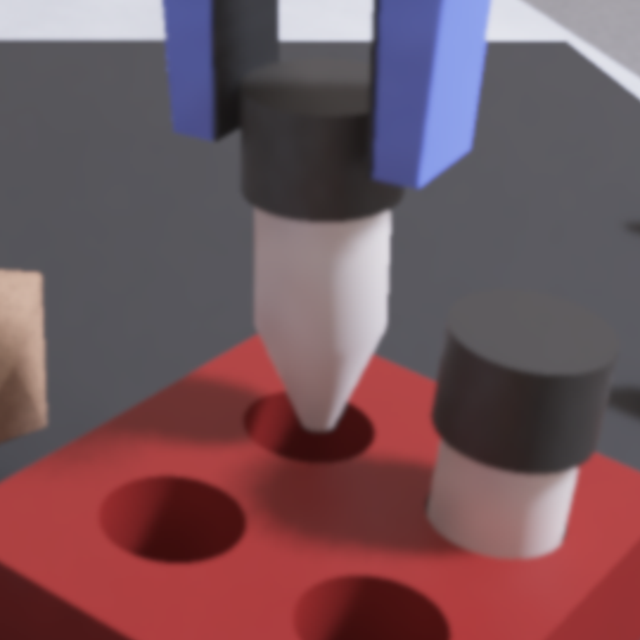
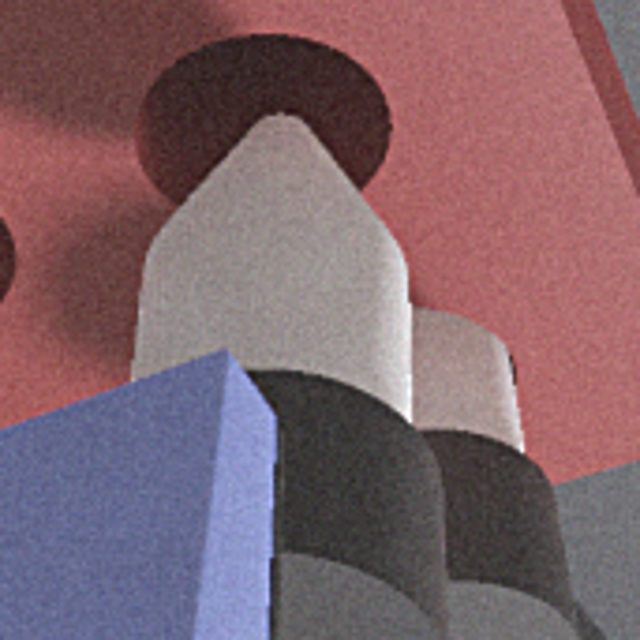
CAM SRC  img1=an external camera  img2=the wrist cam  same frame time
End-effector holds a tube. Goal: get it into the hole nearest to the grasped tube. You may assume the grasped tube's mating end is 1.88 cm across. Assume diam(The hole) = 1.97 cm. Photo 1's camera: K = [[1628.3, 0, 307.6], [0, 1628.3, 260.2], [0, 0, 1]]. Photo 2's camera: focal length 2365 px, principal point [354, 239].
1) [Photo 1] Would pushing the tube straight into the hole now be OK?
No. Tilt the tube's tail end 6° to the right, pivoting on its tip. Move the tube 1.2 mm to the left and 0.6 mm toward the viewer. Then push it straight in.

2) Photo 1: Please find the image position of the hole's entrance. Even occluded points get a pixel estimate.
[309, 425]

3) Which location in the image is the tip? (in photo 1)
[318, 422]

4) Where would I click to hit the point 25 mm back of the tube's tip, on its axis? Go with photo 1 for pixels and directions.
[321, 270]

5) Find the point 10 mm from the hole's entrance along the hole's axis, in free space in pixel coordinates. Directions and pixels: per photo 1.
[317, 367]

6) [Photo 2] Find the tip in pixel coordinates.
[281, 139]

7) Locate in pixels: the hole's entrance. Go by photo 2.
[263, 134]

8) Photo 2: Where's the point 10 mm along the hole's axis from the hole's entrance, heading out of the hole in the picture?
[269, 224]

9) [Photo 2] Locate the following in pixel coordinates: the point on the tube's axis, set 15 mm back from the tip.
[276, 268]

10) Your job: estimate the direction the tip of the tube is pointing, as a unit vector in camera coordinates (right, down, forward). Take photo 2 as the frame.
[0.00, -0.64, 0.77]

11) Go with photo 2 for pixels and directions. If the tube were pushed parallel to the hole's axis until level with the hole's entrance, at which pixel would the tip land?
[281, 136]

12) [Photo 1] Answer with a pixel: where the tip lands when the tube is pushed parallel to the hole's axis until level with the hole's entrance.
[317, 424]

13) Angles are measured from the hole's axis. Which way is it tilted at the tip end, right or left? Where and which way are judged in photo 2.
right

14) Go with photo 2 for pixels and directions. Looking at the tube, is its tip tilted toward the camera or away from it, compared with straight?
away

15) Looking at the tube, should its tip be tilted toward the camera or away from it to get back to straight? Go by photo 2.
toward
